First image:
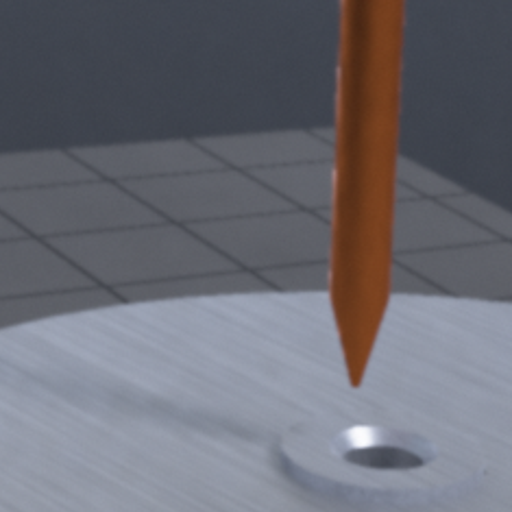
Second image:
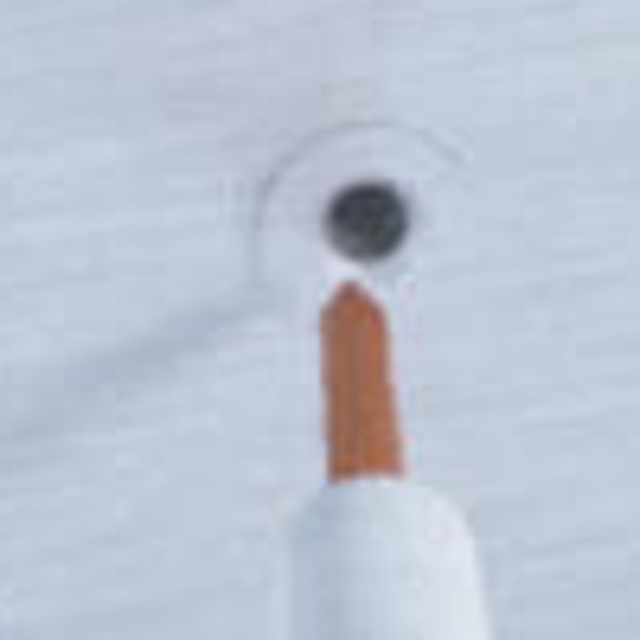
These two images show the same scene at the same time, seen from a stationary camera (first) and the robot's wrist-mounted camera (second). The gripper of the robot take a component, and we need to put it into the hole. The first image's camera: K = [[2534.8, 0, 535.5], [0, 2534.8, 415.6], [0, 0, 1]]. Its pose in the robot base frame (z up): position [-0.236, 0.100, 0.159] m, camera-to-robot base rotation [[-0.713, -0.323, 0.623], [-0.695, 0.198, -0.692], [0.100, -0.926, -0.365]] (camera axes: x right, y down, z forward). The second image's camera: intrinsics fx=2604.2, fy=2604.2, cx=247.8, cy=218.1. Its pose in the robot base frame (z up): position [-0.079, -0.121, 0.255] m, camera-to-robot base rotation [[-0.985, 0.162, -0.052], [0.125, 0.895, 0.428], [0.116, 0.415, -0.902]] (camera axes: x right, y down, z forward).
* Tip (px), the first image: (355, 386)
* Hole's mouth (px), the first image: (383, 448)
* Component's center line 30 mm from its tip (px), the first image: (372, 17)
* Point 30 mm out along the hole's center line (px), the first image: (413, 93)
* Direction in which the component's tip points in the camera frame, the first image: [-0.06, 0.97, 0.25]
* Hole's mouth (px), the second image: (368, 230)
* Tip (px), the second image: (348, 281)
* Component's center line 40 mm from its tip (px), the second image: (373, 549)
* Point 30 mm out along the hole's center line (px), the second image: (441, 424)
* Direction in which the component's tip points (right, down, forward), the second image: [0.00, -0.38, 0.93]
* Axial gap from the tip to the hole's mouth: 4.9 mm
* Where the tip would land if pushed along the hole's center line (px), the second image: (339, 253)
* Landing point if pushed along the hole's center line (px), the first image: (350, 442)
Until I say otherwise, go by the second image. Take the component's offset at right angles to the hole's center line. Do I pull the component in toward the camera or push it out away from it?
Pull it in toward the camera, 0.9 mm.
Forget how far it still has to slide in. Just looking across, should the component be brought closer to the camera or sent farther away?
closer
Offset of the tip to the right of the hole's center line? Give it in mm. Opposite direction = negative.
-2.7
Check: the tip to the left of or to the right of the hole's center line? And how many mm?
Left, 2.7 mm
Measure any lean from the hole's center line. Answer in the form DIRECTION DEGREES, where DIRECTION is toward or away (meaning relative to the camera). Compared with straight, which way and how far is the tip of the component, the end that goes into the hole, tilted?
away 5
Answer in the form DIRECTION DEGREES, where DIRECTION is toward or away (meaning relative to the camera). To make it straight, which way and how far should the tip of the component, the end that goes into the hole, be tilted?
toward 5
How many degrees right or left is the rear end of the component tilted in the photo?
5° left.
